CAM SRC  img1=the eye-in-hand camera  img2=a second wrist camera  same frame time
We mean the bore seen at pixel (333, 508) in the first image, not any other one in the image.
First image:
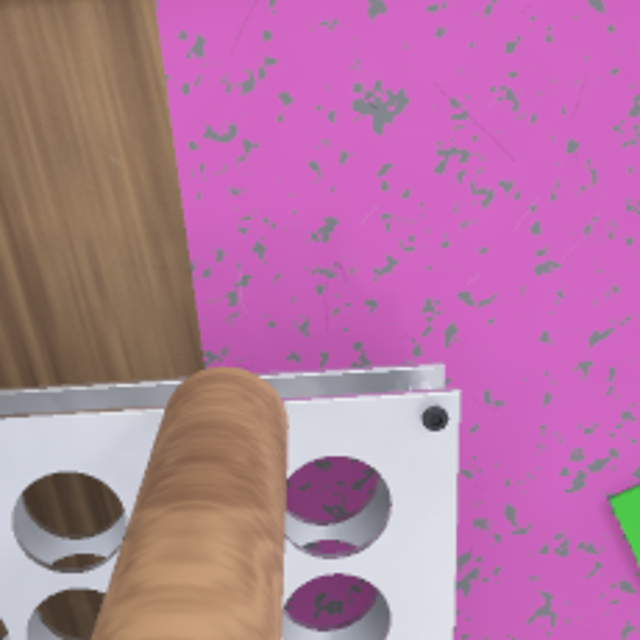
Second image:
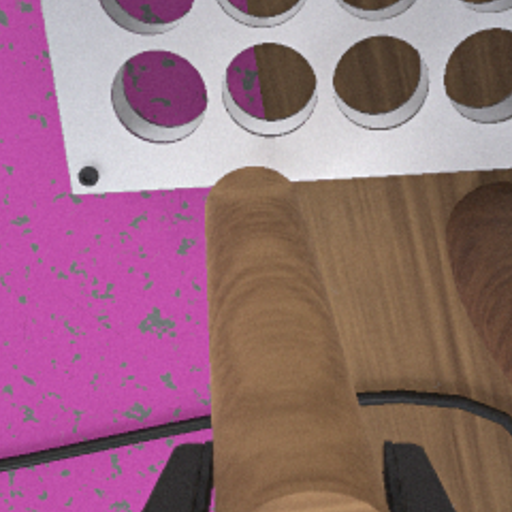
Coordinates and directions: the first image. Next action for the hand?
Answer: Tilt the gripped cylinder's tail end 6 deg right and 4 deg farther from the camera, pivoting on its leading end. Shift the gripped cylinder 18 mm right and 31 mm farther from the camera. Then push it straight in.
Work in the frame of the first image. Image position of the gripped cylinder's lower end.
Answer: (225, 426)
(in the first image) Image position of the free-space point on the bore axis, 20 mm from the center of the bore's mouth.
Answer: (346, 553)
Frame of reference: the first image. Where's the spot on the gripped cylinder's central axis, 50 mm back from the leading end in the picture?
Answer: (206, 537)
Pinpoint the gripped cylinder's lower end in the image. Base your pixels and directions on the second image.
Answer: (253, 211)
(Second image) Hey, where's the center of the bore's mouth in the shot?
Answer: (159, 97)
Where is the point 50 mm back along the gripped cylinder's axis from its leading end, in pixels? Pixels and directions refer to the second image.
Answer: (268, 307)
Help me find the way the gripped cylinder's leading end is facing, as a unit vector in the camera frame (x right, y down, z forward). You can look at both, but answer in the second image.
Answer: [-0.11, -0.40, 0.91]
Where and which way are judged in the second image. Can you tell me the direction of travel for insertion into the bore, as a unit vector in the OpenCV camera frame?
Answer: [0.00, -0.36, 0.93]
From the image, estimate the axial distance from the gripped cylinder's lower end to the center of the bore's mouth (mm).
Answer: 15 mm
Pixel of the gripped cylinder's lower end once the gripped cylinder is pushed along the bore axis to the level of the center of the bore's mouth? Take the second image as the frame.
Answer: (255, 191)
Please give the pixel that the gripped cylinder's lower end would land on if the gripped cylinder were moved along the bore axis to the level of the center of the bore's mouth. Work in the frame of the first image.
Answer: (222, 397)
